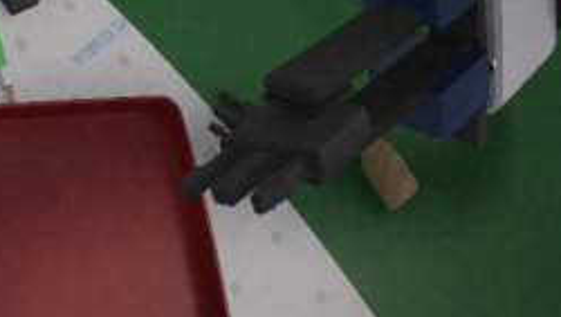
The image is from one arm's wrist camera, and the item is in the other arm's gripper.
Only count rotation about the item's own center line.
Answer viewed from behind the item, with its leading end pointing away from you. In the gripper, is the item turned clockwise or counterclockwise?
clockwise

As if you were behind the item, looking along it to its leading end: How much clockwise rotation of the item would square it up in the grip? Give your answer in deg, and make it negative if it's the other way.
-14

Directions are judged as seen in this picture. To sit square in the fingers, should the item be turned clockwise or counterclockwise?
clockwise
